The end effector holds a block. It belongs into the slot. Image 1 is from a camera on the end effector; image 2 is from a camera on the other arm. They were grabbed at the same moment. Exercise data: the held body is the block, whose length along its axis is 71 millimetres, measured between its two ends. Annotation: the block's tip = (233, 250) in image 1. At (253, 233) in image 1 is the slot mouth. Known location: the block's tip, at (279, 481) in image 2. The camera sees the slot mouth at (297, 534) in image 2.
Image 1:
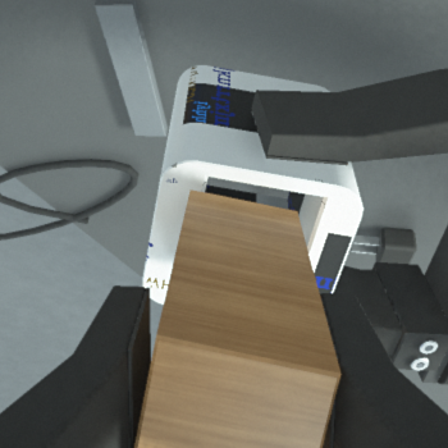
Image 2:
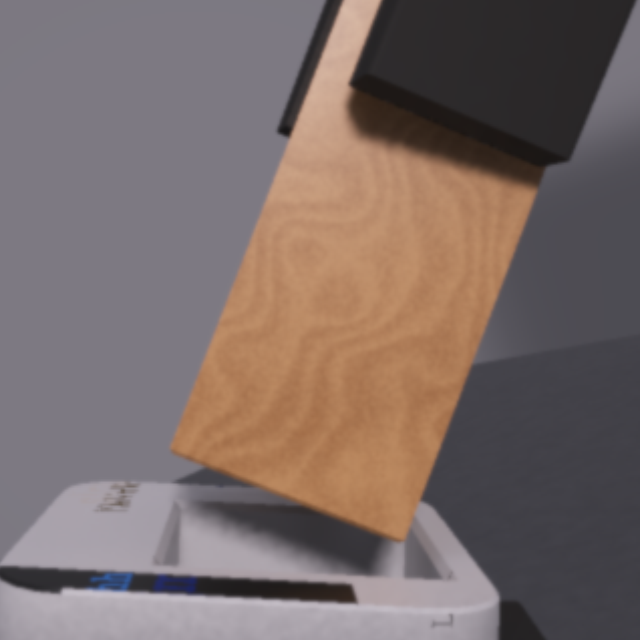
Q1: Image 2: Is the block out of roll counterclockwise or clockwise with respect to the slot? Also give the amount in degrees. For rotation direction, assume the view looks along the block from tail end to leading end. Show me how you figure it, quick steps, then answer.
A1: Across its leading end, its midline runs from (179, 441) to (381, 521)
Matched to the slot, that would run from (179, 441) to (381, 521)
So it's rolled about 0°
So: 0°
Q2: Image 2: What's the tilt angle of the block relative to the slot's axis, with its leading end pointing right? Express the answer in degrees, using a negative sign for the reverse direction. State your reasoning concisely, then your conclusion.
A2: Leading end at (279, 481)
30 mm back along its center line: (367, 254)
If it were straight, that would be at (289, 237)
The difference has a component of 79.3 px right
At about 8.2 px/mm, that's 79.3 / 8.2 = 9.7 mm
Its tail end leans asin(9.7 / 30) = 19° that way, so its leading end points left
So: -19
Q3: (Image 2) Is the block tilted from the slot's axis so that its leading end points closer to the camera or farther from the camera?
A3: closer
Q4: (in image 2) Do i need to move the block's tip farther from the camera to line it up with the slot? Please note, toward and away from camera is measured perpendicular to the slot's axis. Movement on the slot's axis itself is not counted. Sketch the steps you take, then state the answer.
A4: Image 2: leading end at (279, 481), slot at (297, 534)
Image 1: leading end at (233, 250), slot at (253, 233)
Let g be the gap along the axis, d the offset away from image 2's camera, and s the offset to the right in image 2
s ≈ -2.3 mm
In image 2 it looks 6.3 mm out along the axis: 0.97 g + 0.24 d = 6.3
In image 1 it looks -5.4 mm across the axis (right is positive): -0.96 d + 0.27 s = -5.4
Solving: g = 5.3 mm, d = 5.0 mm
So: no
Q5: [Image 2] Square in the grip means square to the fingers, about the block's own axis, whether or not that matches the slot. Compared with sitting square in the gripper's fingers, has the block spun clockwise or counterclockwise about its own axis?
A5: clockwise
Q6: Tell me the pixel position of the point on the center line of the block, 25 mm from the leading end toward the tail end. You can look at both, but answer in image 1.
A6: (232, 295)
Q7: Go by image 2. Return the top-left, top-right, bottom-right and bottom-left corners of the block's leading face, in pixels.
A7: (185, 432), (368, 504), (397, 542), (172, 453)
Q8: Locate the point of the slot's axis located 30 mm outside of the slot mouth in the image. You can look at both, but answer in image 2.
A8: (306, 280)
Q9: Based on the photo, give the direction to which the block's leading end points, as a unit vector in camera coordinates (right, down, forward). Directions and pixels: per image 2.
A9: [-0.36, 0.93, -0.03]
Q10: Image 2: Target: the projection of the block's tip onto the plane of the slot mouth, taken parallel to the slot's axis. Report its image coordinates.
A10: (278, 523)
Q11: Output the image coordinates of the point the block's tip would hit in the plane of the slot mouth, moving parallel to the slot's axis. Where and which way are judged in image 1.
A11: (233, 236)
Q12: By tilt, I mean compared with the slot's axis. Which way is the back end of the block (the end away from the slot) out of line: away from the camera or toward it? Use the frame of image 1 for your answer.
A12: Toward it
